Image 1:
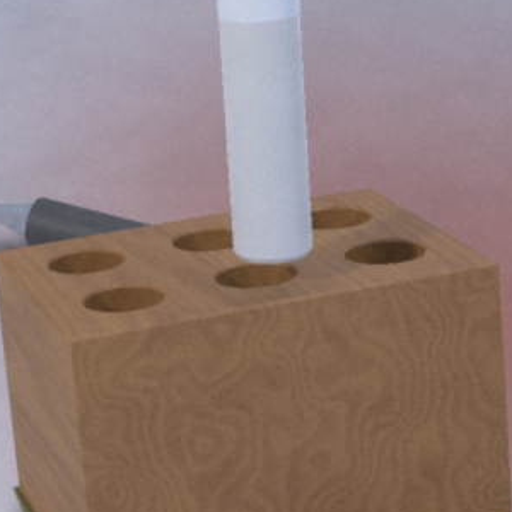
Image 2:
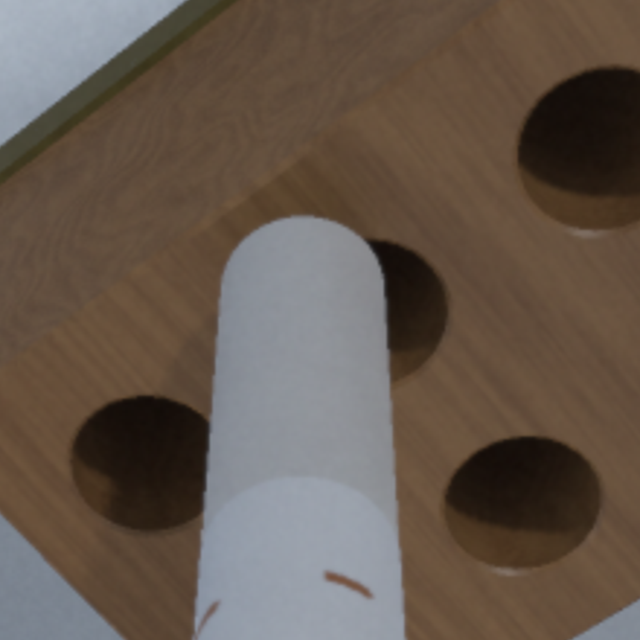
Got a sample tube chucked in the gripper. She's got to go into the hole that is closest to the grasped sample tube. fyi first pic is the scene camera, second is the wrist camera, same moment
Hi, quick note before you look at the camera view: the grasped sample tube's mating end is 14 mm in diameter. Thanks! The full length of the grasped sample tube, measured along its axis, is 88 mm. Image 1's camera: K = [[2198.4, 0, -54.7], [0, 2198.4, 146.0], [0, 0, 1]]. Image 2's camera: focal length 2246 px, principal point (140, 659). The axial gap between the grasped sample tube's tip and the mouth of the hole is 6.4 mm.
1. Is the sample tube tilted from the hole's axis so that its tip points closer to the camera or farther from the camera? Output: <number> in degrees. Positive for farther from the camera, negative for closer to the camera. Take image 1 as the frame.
0
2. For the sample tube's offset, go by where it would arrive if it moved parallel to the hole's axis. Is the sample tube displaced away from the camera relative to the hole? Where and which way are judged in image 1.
No
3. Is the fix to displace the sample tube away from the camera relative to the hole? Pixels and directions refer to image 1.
Yes
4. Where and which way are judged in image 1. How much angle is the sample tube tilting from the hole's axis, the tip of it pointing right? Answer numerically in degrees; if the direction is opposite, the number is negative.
-1
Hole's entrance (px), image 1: (255, 274)
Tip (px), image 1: (273, 252)
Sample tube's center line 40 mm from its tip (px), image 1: (260, 34)
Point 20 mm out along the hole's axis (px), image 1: (246, 169)
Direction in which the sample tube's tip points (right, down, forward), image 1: [0.09, 0.96, 0.25]
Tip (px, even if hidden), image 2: (302, 286)
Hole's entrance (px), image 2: (365, 317)
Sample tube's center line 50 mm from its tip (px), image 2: (299, 613)
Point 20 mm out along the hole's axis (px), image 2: (375, 428)
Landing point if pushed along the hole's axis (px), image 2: (301, 254)
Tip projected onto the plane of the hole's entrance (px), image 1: (276, 286)
